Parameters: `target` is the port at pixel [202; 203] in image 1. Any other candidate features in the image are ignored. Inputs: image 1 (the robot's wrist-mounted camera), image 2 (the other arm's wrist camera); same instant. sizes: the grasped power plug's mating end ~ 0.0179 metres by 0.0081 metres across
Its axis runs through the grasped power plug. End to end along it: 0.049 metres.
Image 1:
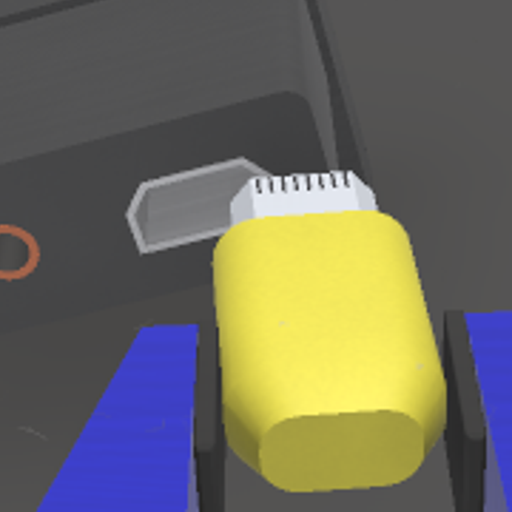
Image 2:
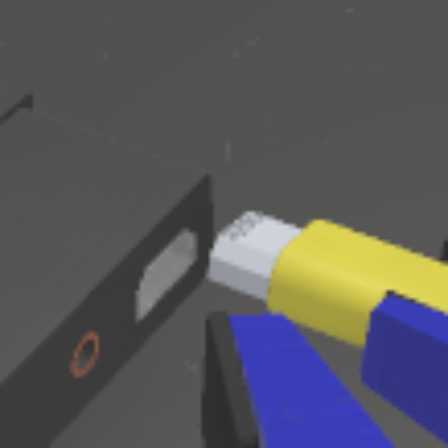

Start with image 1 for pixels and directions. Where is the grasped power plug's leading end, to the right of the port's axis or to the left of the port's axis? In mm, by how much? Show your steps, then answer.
Tip at [301, 202], port at [202, 203]
Gap along the axis ≈ 6.4 mm
Pushed straight in, it lands at [299, 176]
Its miss has a component of 97.6 px to the right
Scale that way ≈ 7.78 px/mm
Offset = 97.6 / 7.78 = 12.5 mm
Answer: 12.5 mm right

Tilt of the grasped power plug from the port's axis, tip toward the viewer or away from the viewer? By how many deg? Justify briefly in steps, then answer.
If it were straight, the grasped power plug would be seen about 31° from end-on
It's seen about 31° from end-on
Its rear end leans 31 - 31 = 0°
Answer: 0 degrees

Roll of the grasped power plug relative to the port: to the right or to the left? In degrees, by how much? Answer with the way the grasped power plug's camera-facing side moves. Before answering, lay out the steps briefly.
Across its tip, its midline runs from [230, 207] to [372, 196]
Matched to the port, that would run from [232, 220] to [371, 183]
So it's rolled about 13° to the right
Answer: 13 degrees right

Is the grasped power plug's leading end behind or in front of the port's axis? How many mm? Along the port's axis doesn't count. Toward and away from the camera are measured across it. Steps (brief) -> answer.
Image 1: tip at [301, 202], port at [202, 203]
Image 2: tip at [231, 241], port at [166, 269]
Let g be the gap along the axis, d the offset away from image 1's camera, and s the offset to the right in image 1
s ≈ 12.6 mm
In image 1 it looks -0.3 mm out along the axis: 0.51 g + 0.86 d - 0.05 s = -0.3
In image 2 it looks 9.5 mm out along the axis: 0.91 g + 0.23 d + 0.36 s = 9.5
Solving: g = 6.3 mm, d = -3.4 mm
Answer: 3.4 mm in front

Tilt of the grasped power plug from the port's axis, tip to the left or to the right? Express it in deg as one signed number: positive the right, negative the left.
-2

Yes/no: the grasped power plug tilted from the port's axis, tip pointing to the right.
No
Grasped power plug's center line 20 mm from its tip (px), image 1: [316, 291]
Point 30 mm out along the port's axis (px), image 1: [201, 337]
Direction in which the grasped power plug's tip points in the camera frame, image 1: [-0.05, -0.57, 0.82]
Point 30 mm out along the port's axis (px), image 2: [304, 326]
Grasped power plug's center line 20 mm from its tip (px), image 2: [324, 275]
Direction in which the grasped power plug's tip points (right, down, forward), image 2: [-0.79, -0.34, 0.51]
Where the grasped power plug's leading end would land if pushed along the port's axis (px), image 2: [202, 229]
